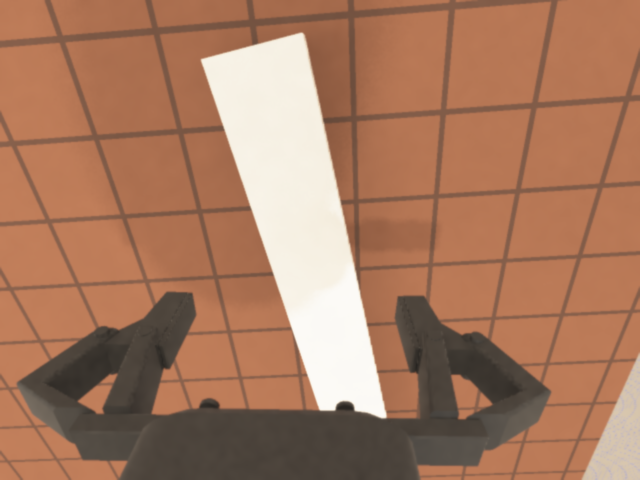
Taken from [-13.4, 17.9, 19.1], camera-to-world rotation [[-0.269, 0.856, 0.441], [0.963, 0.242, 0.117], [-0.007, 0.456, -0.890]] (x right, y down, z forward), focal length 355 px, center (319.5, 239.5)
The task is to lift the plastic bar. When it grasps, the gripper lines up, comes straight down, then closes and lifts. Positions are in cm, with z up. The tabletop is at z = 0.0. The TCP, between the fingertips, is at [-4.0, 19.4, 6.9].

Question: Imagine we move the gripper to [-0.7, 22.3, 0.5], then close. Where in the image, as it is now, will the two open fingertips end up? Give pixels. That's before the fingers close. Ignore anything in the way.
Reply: [267, 291] and [401, 294]

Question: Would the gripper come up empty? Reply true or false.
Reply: false
